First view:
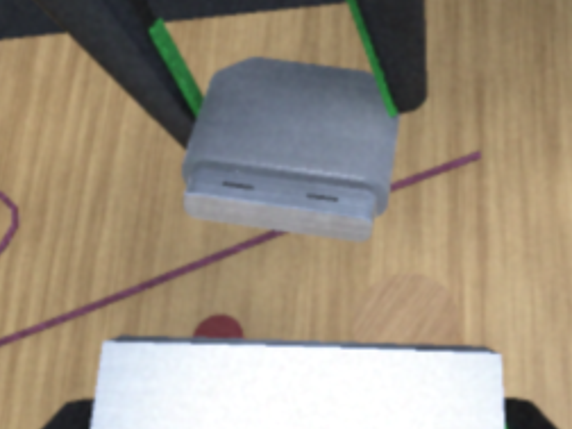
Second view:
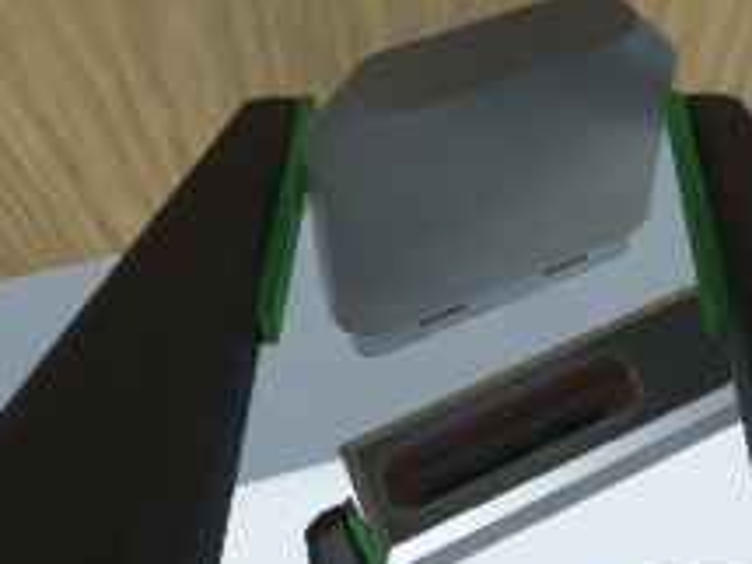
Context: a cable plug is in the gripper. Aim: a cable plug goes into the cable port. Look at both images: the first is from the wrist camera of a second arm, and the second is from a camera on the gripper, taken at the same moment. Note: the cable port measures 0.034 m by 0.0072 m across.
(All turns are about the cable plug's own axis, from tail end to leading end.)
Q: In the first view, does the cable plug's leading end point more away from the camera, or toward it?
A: Toward

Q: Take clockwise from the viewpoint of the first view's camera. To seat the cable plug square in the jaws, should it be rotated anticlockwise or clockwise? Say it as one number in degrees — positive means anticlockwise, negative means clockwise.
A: 26
